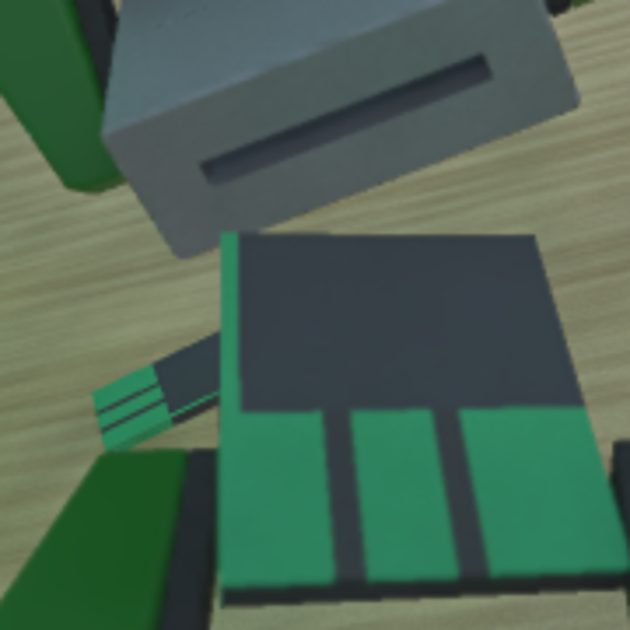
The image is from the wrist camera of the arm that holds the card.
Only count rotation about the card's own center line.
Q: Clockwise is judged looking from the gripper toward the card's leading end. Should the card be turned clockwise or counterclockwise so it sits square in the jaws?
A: counterclockwise
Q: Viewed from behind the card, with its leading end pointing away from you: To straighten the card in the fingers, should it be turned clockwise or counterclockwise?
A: counterclockwise
